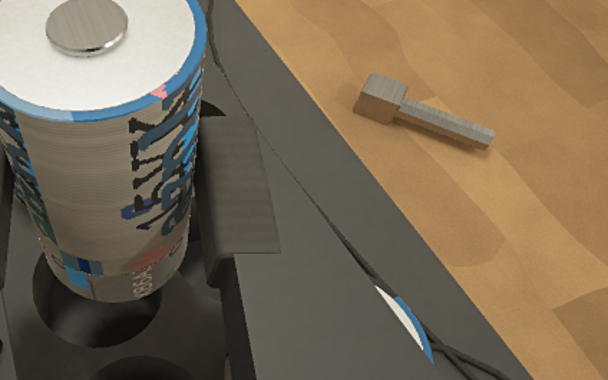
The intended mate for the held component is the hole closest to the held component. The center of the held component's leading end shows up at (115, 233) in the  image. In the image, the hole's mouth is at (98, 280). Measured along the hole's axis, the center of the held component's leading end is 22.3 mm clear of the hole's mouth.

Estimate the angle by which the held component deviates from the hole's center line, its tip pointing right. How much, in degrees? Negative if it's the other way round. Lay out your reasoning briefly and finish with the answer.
Tip at (115, 233)
50 mm back along its center line: (94, 82)
If it were straight, that would be at (111, 81)
The difference has a component of 16.7 px left
At about 6.44 px/mm, that's 16.7 / 6.44 = 2.6 mm
Its upper end leans asin(2.6 / 50) = 3° that way, so its tip points right
Final answer: 3
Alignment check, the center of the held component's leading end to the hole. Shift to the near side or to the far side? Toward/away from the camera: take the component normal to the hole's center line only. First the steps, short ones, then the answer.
Tip at (115, 233), hole at (98, 280)
Gap along the axis ≈ 22.3 mm
Pushed straight in, it lands at (116, 273)
Its miss has a component of 6.6 px to the far side
Scale that way ≈ 3.63 px/mm
Offset = 6.6 / 3.63 = 1.8 mm
Final answer: Near side
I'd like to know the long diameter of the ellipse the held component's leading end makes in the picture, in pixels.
144
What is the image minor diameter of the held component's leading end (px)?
129
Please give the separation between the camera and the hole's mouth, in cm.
14.6 cm
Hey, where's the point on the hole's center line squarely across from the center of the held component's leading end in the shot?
(94, 241)
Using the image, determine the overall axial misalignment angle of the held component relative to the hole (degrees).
3
